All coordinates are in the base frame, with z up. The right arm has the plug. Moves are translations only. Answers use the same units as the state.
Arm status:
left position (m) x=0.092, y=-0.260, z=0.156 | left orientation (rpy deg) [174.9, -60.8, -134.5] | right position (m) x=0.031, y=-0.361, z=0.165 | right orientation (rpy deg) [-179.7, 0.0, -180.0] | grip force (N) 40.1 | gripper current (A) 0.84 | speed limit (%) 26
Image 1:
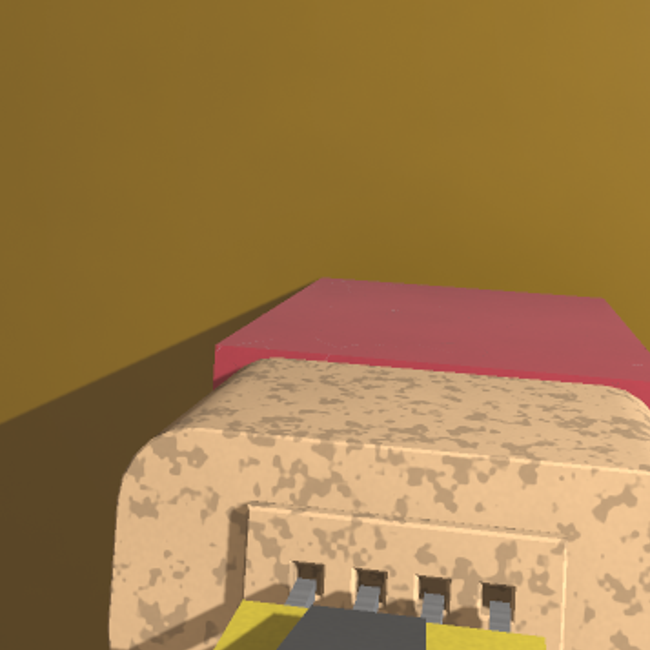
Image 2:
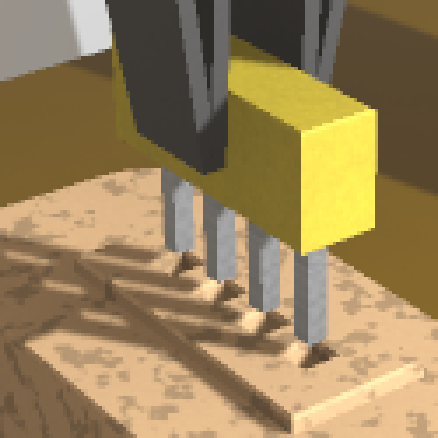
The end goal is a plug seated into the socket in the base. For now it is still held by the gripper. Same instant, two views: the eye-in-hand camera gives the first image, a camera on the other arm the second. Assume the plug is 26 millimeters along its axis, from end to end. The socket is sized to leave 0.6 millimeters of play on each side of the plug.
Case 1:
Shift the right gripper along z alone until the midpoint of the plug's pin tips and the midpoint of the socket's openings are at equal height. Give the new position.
x=0.031, y=-0.361, z=0.163

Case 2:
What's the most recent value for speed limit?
26%
